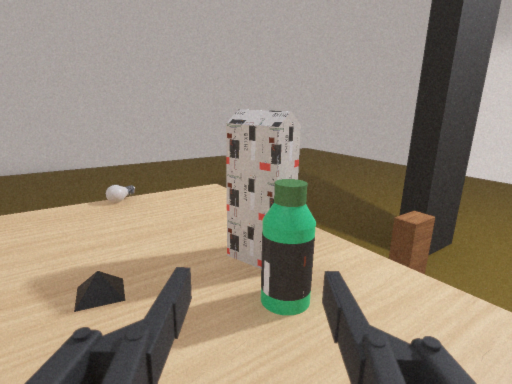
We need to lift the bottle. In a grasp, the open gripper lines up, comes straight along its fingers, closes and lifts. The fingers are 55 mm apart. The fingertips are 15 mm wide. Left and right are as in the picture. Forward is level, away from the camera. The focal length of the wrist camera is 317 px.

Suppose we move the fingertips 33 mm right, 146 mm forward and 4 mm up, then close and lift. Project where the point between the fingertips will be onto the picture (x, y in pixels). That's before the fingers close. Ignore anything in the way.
(294, 186)

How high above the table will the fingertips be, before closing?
113 mm

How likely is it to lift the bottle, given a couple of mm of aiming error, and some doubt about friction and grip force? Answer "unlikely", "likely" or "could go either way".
likely
